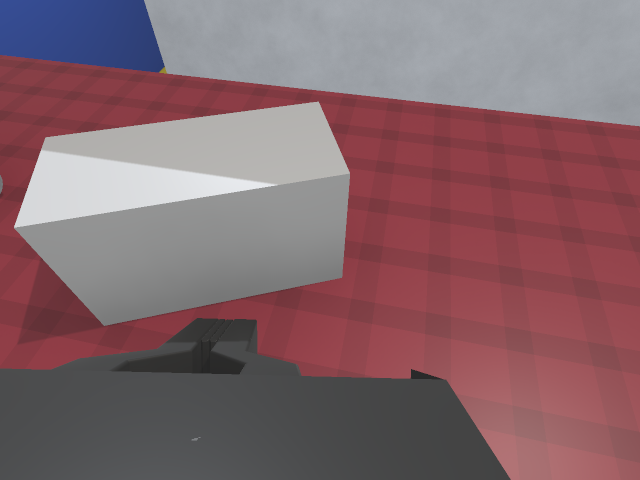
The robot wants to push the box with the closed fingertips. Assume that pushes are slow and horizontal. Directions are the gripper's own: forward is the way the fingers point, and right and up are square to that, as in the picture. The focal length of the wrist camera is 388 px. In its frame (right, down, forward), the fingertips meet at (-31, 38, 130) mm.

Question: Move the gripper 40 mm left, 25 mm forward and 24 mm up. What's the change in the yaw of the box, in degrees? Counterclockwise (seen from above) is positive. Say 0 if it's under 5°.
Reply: -22
